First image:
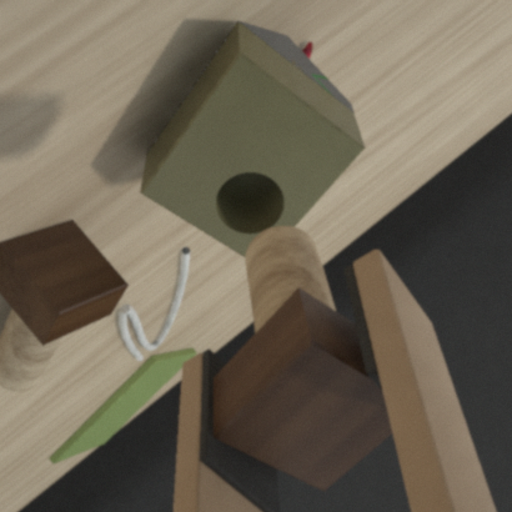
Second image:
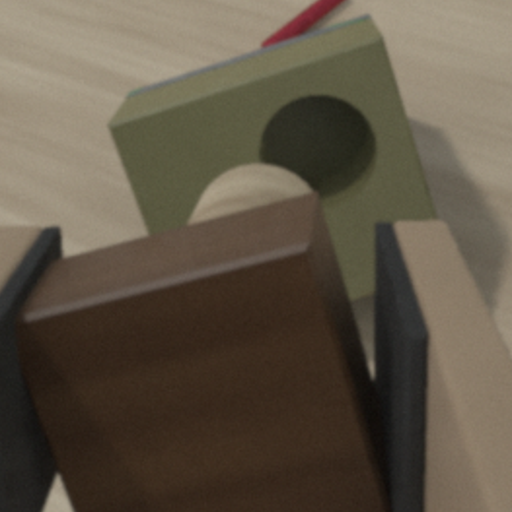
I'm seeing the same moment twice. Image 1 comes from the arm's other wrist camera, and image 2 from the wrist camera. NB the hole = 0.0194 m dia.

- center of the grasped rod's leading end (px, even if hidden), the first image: (280, 254)
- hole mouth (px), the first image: (250, 204)
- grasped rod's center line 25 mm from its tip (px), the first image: (294, 314)
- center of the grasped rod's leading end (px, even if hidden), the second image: (260, 223)
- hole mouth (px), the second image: (318, 152)
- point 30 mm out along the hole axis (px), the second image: (325, 202)
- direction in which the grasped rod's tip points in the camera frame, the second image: [0.10, -0.27, 0.96]
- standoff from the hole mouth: 35.3 mm
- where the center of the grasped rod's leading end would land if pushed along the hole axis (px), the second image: (264, 160)
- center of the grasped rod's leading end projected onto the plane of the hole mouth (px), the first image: (273, 183)
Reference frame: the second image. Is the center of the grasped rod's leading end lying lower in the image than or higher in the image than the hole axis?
lower
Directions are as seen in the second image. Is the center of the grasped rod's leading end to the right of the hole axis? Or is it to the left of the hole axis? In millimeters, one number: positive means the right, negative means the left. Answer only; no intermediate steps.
-8.8
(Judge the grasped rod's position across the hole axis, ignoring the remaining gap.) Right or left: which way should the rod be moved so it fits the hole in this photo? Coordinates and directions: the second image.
right
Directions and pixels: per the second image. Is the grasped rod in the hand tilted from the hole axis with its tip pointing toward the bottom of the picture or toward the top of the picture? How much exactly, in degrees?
0 degrees
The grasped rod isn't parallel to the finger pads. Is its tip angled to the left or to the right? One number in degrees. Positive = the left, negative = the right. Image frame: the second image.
-4
